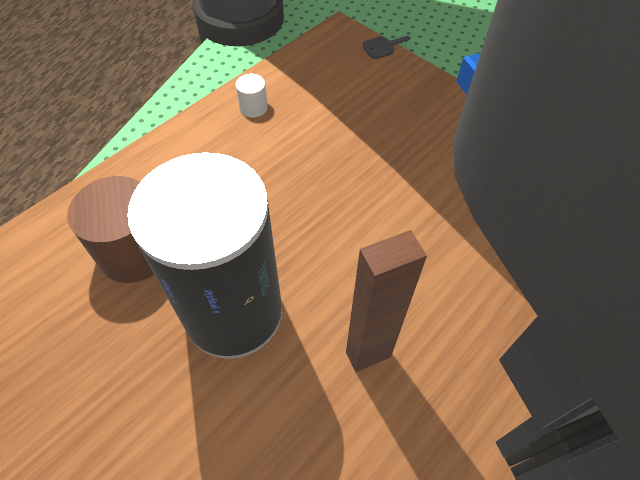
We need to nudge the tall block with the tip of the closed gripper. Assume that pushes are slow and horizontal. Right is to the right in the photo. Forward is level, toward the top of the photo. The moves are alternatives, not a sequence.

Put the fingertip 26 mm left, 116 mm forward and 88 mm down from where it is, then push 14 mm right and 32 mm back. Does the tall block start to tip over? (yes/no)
yes

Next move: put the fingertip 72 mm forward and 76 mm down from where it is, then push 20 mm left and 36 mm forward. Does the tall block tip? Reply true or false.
true

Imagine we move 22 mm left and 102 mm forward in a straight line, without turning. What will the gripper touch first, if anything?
Nothing
